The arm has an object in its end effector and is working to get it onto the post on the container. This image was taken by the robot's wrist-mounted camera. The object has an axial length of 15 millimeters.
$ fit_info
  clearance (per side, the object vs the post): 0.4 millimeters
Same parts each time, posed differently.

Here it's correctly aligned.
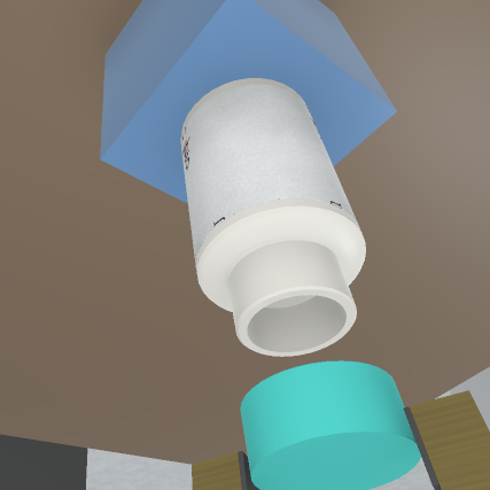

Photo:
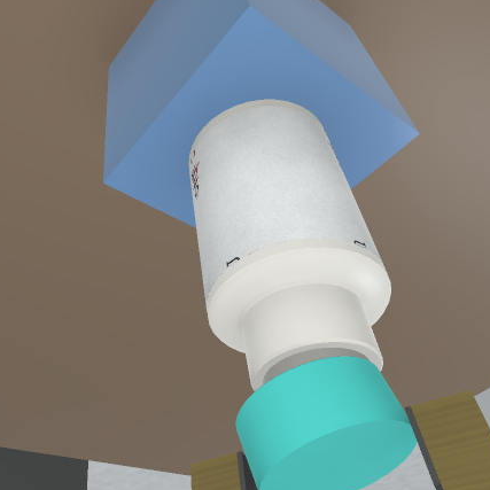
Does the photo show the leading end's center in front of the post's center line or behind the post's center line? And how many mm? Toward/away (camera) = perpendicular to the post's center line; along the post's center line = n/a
0.8 mm behind
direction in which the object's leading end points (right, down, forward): [-0.23, -0.63, 0.74]
